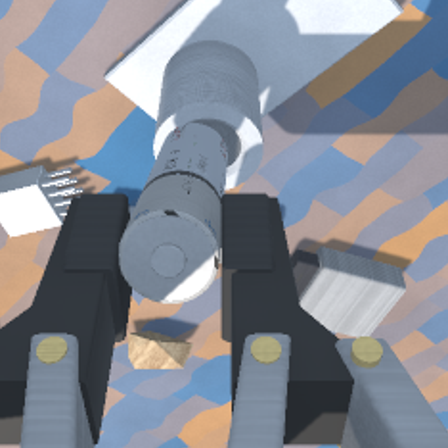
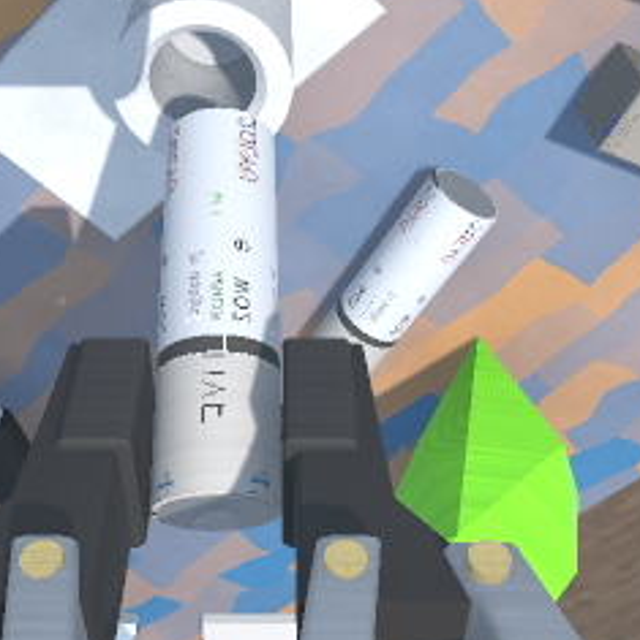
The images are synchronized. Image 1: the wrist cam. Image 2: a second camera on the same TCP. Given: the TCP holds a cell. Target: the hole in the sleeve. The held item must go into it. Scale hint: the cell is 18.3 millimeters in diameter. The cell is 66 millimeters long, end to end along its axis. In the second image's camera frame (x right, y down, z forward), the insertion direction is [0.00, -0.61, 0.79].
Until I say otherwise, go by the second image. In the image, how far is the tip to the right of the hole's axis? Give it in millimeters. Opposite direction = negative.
4.5
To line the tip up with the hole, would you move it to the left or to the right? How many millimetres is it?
4.5 mm left
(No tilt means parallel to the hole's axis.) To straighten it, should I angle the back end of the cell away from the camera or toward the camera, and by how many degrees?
Toward the camera, 21 degrees
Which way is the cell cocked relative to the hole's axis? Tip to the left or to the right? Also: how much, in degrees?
5° left
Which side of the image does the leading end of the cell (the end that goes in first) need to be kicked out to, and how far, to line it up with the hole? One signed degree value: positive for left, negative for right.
-5°
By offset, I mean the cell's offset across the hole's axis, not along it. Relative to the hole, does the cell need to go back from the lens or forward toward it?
Forward toward the lens, 5.0 mm.
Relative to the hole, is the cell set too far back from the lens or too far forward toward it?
Too far back from the lens, 5.0 mm.
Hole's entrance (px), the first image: (208, 150)
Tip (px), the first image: (194, 155)
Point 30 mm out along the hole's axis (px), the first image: (206, 223)
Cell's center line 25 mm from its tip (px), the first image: (186, 185)
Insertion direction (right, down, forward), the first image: [0.00, -0.61, 0.79]
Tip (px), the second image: (220, 141)
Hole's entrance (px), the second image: (201, 86)
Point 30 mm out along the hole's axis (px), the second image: (187, 176)
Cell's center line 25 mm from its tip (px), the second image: (219, 265)
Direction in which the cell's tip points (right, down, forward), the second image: [-0.03, -0.86, 0.50]
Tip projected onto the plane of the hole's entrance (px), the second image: (223, 115)
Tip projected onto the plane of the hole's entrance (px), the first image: (195, 134)
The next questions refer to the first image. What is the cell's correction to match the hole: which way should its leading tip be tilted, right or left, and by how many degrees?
Left, 3 degrees
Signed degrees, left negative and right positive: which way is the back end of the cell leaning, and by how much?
-3°
